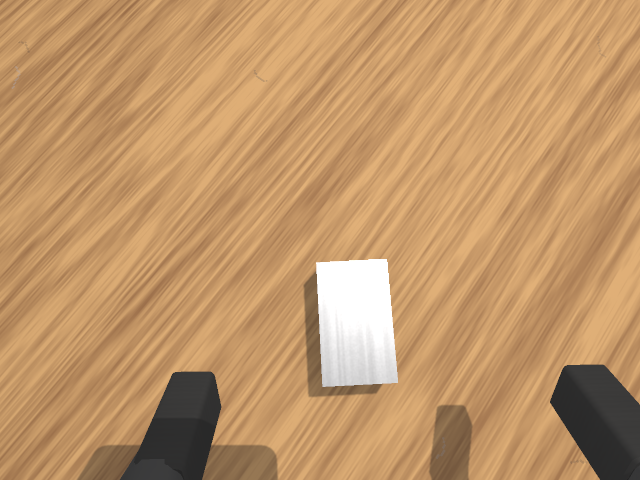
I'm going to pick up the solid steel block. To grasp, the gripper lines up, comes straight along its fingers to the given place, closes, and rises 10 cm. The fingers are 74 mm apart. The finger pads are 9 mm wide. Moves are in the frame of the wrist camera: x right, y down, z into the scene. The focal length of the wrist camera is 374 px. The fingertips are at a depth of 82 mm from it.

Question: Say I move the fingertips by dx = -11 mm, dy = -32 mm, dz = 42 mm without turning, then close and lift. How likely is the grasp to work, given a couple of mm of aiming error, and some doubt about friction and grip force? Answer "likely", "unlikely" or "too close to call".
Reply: too close to call

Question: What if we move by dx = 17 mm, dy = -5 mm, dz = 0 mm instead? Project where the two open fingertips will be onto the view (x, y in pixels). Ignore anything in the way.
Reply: (297, 365) and (634, 359)

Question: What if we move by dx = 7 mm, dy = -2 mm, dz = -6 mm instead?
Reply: (245, 391) and (606, 385)
